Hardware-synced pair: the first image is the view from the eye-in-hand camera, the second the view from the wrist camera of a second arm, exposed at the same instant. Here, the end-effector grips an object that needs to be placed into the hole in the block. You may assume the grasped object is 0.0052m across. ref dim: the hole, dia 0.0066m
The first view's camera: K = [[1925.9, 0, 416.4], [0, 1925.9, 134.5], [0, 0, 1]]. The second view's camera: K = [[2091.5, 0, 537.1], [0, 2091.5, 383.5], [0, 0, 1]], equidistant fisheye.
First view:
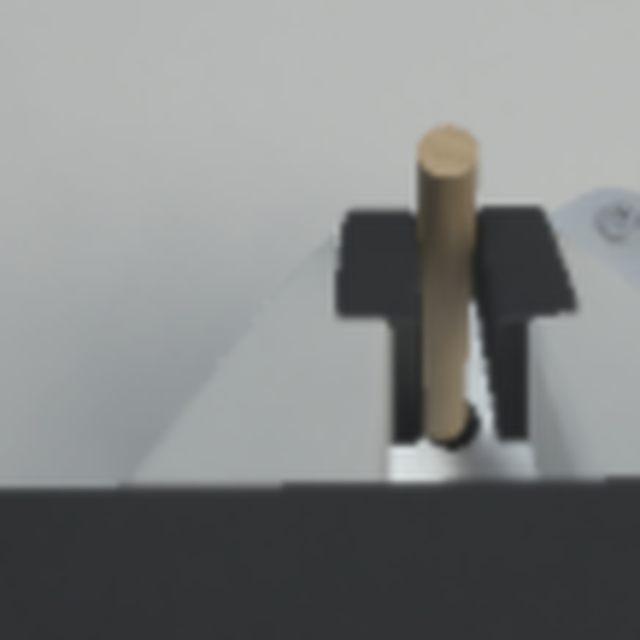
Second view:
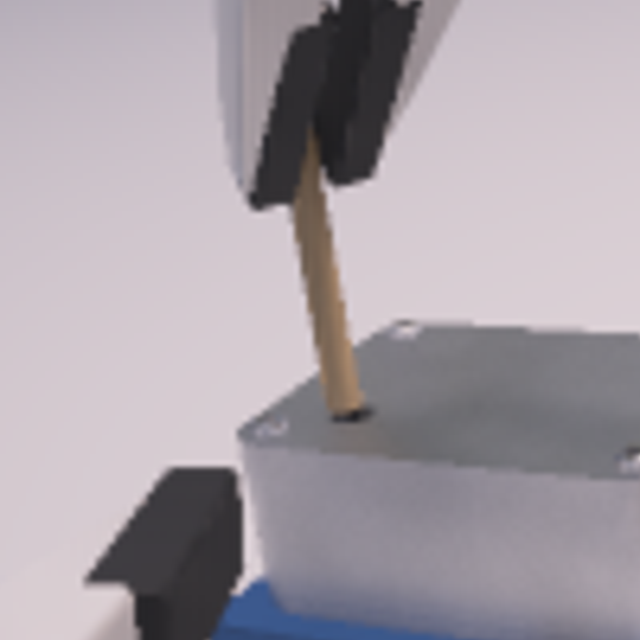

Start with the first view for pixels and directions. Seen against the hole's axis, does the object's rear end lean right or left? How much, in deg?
0°
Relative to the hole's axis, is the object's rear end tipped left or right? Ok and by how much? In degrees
0°
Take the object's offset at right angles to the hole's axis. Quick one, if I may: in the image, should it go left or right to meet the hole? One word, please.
right
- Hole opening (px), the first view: (450, 422)
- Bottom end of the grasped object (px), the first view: (441, 416)
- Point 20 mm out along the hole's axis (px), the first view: (453, 342)
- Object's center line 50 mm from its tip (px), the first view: (447, 182)
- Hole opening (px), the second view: (352, 414)
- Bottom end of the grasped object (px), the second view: (344, 405)
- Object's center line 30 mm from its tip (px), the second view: (308, 207)
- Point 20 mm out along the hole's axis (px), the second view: (329, 284)
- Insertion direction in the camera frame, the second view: [0.13, 0.92, 0.37]
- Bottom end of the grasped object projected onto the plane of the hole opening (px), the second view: (346, 416)
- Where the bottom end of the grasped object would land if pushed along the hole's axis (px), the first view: (441, 423)
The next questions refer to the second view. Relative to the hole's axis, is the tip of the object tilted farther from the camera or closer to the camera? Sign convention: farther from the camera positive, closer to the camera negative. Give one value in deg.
0
